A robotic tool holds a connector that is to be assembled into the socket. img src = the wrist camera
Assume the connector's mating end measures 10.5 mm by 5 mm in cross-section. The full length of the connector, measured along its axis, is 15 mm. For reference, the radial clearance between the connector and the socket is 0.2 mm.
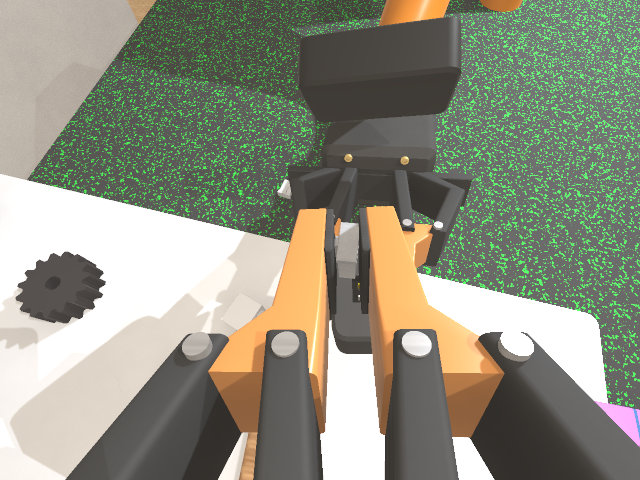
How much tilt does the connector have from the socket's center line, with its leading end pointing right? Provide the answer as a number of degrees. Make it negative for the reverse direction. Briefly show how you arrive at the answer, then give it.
Leading end at (348, 263)
10 mm back along its center line: (348, 249)
If it were straight, that would be at (348, 249)
The difference has a component of 0.0 px left
At about 3.43 px/mm, that's 0.0 / 3.43 = 0.0 mm
Its back end leans asin(0.0 / 10) = 0° that way
Answer: 0
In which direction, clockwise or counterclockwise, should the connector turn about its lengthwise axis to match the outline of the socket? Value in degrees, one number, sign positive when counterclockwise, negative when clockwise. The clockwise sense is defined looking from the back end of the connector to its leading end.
8
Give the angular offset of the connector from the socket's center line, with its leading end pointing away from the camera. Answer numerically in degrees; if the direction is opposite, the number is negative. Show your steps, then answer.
If it were straight, the connector would be seen about 23° from end-on
It's seen about 23° from end-on
Its back end leans 23 - 23 = 0°
Answer: 0
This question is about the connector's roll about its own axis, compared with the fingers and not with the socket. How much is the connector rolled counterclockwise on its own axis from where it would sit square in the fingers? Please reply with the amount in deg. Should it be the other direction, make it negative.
-8
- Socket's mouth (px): (359, 288)
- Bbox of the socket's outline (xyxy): [351, 275, 366, 302]
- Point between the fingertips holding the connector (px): (346, 241)
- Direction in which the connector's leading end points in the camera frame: [0.09, 0.45, 0.89]
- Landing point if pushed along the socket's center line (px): (349, 288)
